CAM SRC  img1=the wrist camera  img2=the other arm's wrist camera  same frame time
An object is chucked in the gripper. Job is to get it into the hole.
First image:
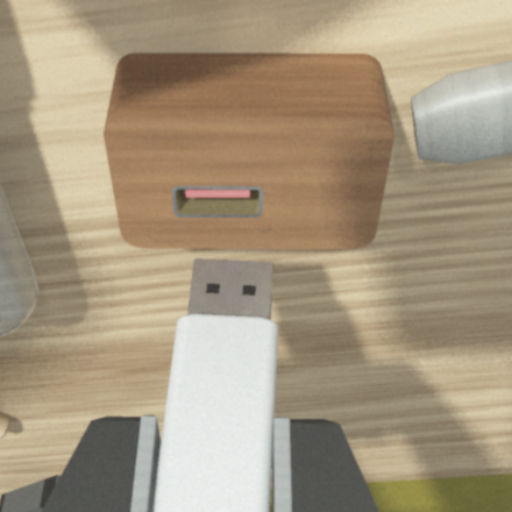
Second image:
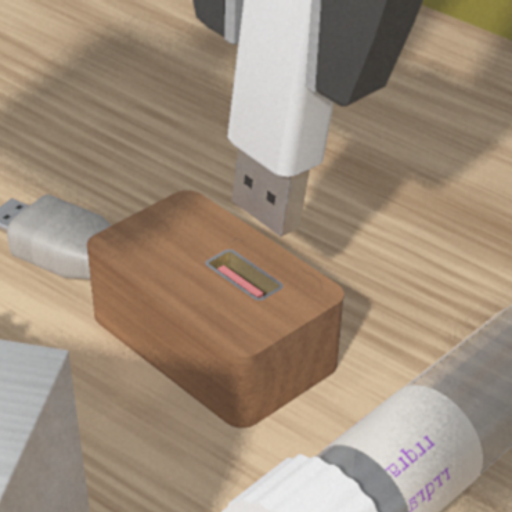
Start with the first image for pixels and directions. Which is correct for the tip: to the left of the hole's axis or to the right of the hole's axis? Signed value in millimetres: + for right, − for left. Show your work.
Tip at (234, 268), hole at (217, 202)
Gap along the axis ≈ 7.1 mm
Pushed straight in, it lands at (234, 236)
Its miss has a component of 17.7 px right
Scale that way ≈ 6.48 px/mm
Offset = 17.7 / 6.48 = 2.7 mm
=> 2.7
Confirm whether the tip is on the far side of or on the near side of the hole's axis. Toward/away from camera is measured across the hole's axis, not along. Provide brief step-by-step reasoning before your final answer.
The first image: tip at (234, 268), hole at (217, 202)
The second image: tip at (265, 215), hole at (244, 274)
Let g be the gap along the axis, d the offset away from the first image's camera, and s the offset to the right in the first image
s ≈ 2.7 mm
In the first image it looks 9.8 mm out along the axis: 0.66 g + 0.75 d - 0.01 s = 9.8
In the second image it looks 3.4 mm across the axis (right is positive): 0.75 d - 0.66 s = 3.4
Solving: g = 7.0 mm, d = 6.9 mm
=> far side
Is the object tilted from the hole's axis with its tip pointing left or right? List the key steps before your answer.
Tip at (234, 268)
30 mm back along its center line: (218, 447)
If it were straight, that would be at (231, 438)
The difference has a component of 12.7 px left
At about 7.72 px/mm, that's 12.7 / 7.72 = 1.6 mm
Its tail end leans asin(1.6 / 30) = 3° that way, so its tip points right
=> right
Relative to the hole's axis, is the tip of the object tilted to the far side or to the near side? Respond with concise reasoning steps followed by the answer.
Tip at (234, 268)
30 mm back along its center line: (218, 447)
If it were straight, that would be at (231, 438)
The difference has a component of 11.4 px to the far side
At about 3.98 px/mm, that's 11.4 / 3.98 = 2.9 mm
Its tail end leans asin(2.9 / 30) = 6° that way, so its tip points to the near side
=> near side
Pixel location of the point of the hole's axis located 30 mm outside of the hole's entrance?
(211, 361)
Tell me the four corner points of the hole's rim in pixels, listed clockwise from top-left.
(175, 189), (259, 189), (258, 214), (177, 214)
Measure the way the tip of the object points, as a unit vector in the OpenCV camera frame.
[0.06, -0.84, 0.54]
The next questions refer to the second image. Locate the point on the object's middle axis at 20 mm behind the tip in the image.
(282, 104)
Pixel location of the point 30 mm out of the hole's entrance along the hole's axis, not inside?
(245, 110)
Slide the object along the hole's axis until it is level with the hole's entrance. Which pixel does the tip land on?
(264, 250)
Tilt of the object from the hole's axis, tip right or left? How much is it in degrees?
left, 6°
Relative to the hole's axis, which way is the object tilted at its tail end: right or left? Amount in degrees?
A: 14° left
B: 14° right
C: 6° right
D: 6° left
C
